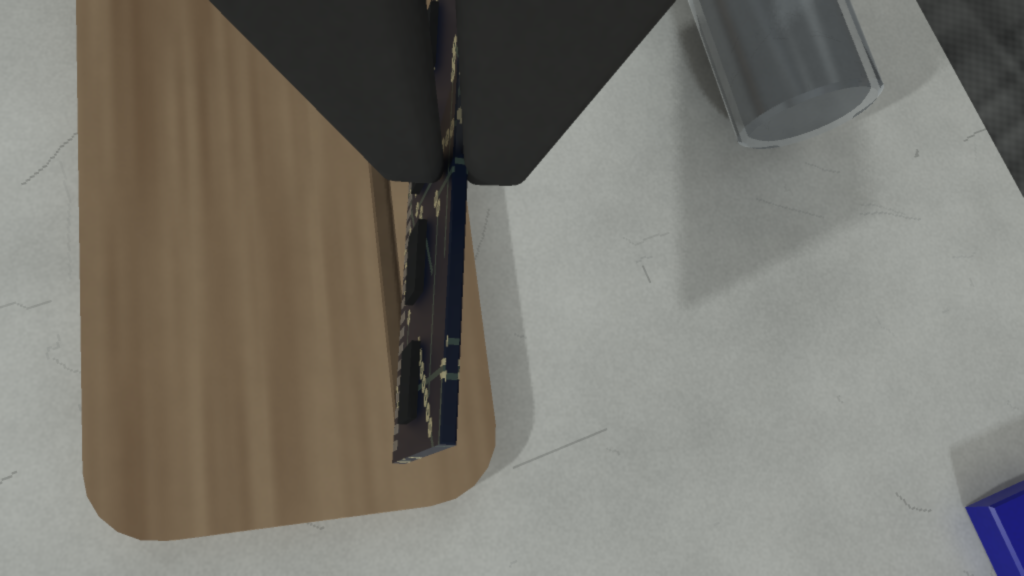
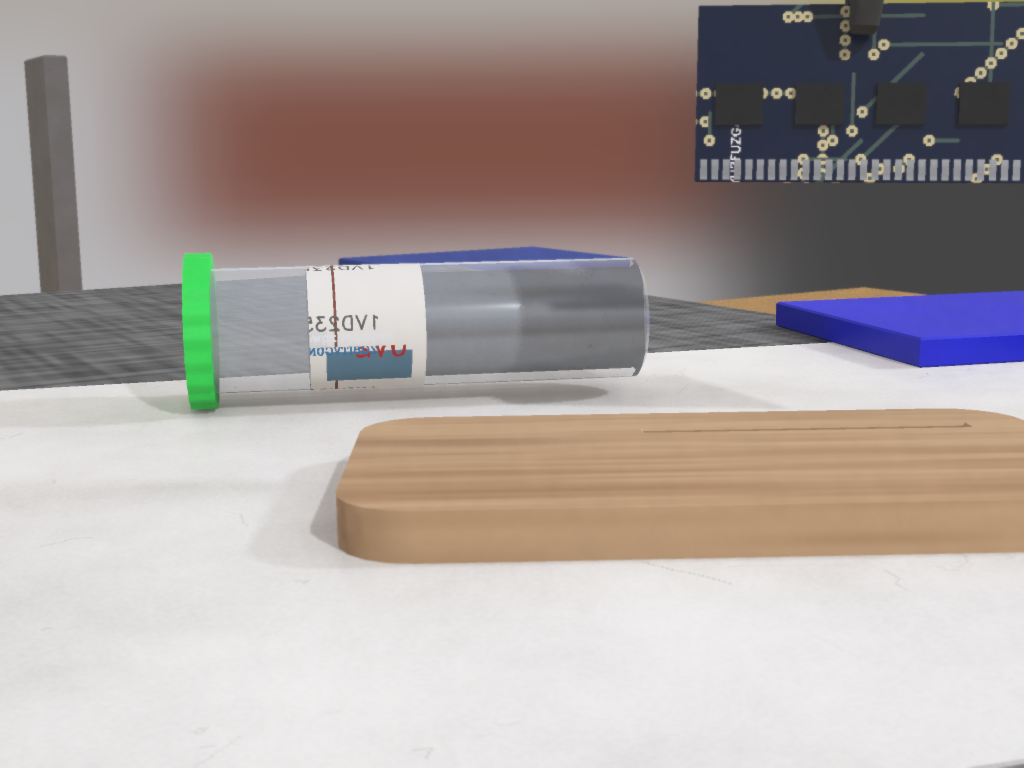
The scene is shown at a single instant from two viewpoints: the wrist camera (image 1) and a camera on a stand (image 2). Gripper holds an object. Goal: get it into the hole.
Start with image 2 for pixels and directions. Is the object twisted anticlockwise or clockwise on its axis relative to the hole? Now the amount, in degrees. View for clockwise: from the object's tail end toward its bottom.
clockwise, 9°
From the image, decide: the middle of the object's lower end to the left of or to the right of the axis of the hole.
right
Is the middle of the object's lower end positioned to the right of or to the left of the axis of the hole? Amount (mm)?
right, 8.0 mm
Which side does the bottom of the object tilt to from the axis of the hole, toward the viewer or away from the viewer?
toward
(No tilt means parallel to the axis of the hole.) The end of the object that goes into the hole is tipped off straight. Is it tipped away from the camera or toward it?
toward
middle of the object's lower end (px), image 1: (411, 242)
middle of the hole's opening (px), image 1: (391, 274)
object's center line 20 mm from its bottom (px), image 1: (440, 190)
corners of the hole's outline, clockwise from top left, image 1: (367, 126), (384, 125), (417, 436), (398, 438)
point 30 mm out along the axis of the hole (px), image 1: (400, 219)
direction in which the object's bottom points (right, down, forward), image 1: [-0.26, 0.25, 0.93]
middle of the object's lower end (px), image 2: (858, 182)
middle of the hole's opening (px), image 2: (805, 427)
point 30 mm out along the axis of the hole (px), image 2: (809, 263)
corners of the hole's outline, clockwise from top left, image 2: (643, 428), (963, 422), (969, 426), (645, 432)
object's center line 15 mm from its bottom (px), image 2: (860, 96)
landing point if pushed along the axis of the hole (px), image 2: (850, 426)
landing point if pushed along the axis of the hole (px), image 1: (394, 318)
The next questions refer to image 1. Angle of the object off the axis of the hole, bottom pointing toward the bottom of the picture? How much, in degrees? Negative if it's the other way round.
-1
